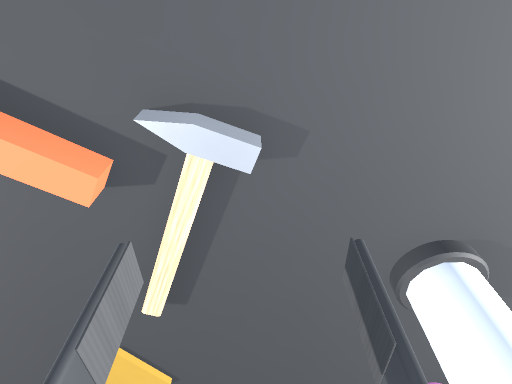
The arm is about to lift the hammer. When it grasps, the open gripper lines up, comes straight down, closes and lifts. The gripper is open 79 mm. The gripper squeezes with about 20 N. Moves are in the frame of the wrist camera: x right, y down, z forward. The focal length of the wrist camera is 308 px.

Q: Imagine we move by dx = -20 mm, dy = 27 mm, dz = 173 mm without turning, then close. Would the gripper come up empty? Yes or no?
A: Yes

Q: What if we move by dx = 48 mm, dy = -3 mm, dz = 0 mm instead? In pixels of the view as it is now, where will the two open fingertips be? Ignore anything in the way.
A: (264, 255) and (472, 251)

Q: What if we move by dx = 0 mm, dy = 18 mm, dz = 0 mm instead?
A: (137, 310) and (346, 307)
